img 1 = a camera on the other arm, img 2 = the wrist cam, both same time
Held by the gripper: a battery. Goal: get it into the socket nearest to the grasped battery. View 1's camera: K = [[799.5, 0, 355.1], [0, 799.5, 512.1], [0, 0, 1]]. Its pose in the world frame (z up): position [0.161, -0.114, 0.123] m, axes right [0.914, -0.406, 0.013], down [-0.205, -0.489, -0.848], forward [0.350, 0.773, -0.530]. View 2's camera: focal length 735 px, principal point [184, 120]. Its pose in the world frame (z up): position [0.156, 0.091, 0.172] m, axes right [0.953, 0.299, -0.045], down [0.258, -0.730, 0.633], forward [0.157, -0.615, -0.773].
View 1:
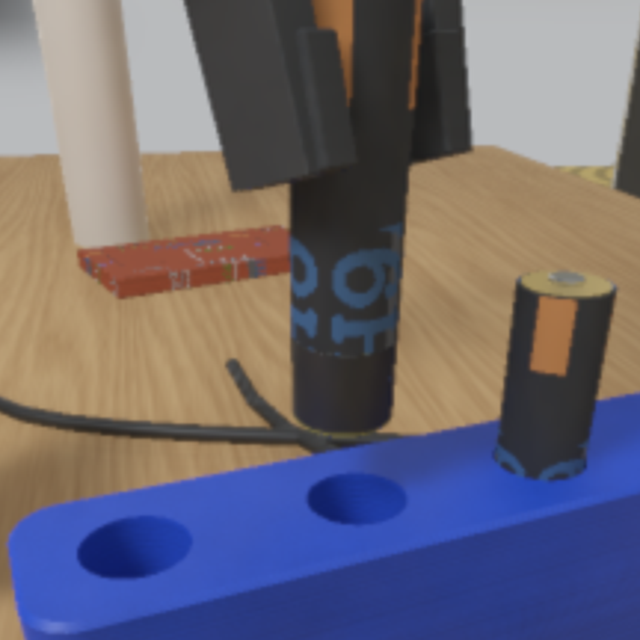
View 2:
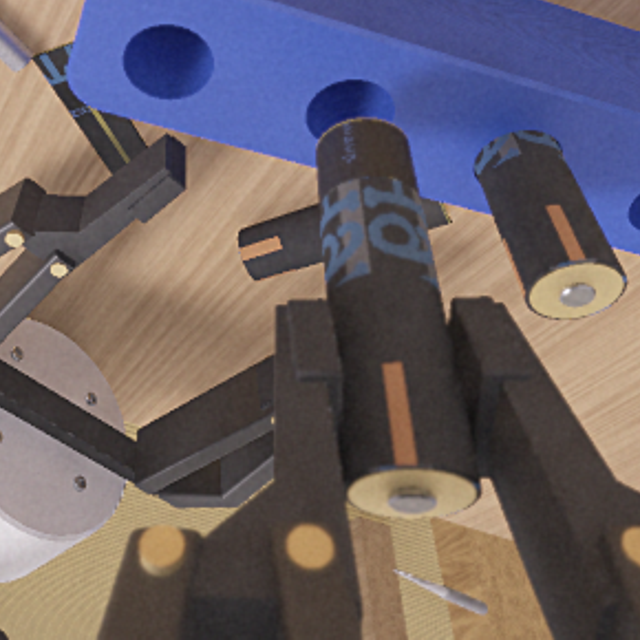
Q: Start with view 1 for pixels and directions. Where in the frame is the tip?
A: [342, 413]
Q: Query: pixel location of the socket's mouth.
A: [356, 497]
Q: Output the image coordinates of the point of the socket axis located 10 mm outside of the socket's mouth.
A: [357, 450]
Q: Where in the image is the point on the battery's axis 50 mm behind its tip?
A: [350, 108]
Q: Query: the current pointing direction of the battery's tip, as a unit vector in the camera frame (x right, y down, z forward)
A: [-0.03, 0.81, 0.59]
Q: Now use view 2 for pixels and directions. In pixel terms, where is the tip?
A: [361, 150]
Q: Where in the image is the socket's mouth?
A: [349, 114]
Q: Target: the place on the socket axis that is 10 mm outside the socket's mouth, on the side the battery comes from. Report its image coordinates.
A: [356, 145]
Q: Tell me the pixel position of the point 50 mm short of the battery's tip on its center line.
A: [396, 389]
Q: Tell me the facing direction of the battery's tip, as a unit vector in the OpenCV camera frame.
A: [0.07, -0.68, 0.73]
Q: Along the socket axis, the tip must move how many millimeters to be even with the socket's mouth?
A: 16 mm
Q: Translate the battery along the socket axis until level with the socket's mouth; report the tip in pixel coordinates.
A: [351, 100]
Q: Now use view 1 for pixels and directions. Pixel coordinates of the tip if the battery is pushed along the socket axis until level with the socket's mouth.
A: [342, 490]
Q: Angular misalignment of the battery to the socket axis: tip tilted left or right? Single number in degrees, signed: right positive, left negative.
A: -1
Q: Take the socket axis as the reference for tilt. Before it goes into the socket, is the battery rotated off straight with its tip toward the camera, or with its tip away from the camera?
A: It's rotated with its tip away from the camera.
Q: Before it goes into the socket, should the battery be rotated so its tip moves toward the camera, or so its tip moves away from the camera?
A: It should be rotated so its tip moves toward the camera.
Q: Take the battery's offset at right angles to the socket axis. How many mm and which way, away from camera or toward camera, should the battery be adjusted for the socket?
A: 3 mm toward the camera.
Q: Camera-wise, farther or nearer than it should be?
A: Farther
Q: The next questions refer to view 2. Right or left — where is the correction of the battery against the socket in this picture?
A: Left
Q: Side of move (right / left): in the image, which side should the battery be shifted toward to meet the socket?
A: Left
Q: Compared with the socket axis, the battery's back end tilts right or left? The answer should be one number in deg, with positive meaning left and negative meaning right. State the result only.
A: 3
